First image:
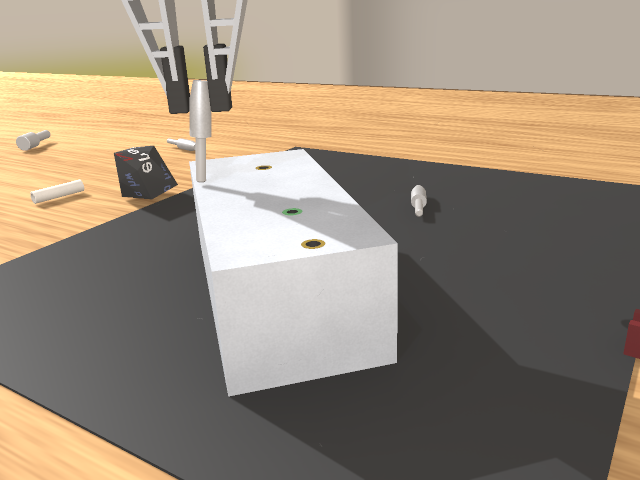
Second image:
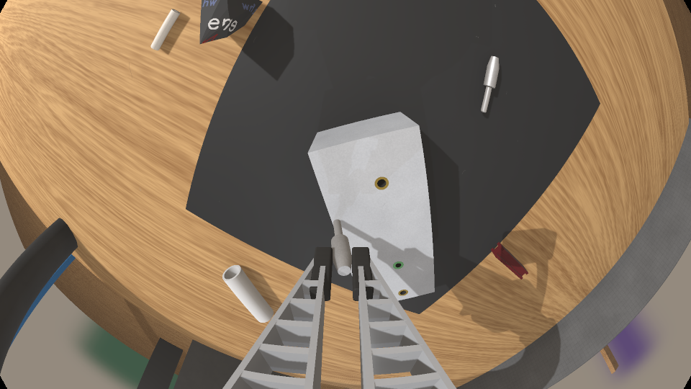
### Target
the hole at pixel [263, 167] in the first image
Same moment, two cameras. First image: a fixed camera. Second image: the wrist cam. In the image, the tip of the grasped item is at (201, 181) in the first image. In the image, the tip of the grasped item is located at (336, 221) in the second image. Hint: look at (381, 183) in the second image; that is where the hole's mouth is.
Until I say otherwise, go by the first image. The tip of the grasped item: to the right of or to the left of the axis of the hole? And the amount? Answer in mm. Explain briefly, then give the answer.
Leading end at (201, 181), hole at (263, 167)
Gap along the axis ≈ 1.6 mm
Pushed straight in, it lands at (201, 185)
Its miss has a component of 63.6 px to the left
Scale that way ≈ 2.45 px/mm
Offset = 63.6 / 2.45 = 26.0 mm
Final answer: Left, 26.0 mm

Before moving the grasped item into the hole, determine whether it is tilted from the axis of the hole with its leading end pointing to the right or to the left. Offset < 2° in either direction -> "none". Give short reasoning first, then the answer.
Leading end at (201, 181)
30 mm back along its center line: (200, 104)
If it were straight, that would be at (190, 104)
The difference has a component of 9.4 px to the right
At about 2.71 px/mm, that's 9.4 / 2.71 = 3.5 mm
Its tail end leans asin(3.5 / 30) = 7° that way, so its leading end points to the left
Final answer: Left

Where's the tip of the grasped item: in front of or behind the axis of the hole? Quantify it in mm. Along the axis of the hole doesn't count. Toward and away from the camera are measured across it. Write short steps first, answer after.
The first image: leading end at (201, 181), hole at (263, 167)
The second image: leading end at (336, 221), hole at (381, 183)
Let g be the gap along the axis, d the offset away from the first image's camera, and s the offset to the right in the first image
s ≈ -26.0 mm
In the first image it looks -3.6 mm out along the axis: 0.96 g + 0.27 d + 0.01 s = -3.6
In the second image it looks 12.5 mm out along the axis: 0.45 g - 0.88 d + 0.15 s = 12.5
Solving: g = 1.5 mm, d = -17.8 mm
Final answer: In front, 17.8 mm

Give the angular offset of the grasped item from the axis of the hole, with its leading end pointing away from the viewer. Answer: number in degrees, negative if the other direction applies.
-3
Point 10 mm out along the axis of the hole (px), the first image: (261, 144)
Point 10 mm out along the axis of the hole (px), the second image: (384, 192)
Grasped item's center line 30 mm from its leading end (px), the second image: (342, 257)
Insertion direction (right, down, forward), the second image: [0.00, -0.47, 0.88]
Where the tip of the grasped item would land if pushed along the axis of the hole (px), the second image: (336, 220)
